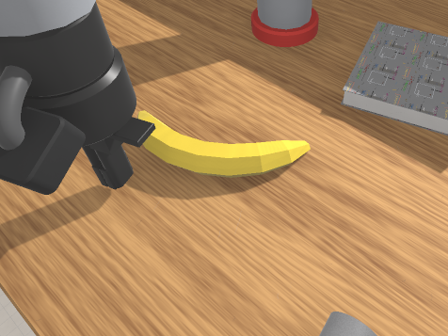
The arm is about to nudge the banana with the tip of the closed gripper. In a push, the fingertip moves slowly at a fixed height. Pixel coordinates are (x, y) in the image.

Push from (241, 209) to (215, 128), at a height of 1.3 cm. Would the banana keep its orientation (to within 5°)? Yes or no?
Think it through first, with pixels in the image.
In the image, it goes mostly up.
The center of mass is at (207, 150).
The push's line passes right of the center of mass.
Pushing up, right of the center of mass, turns it counterclockwise.
Answer: No
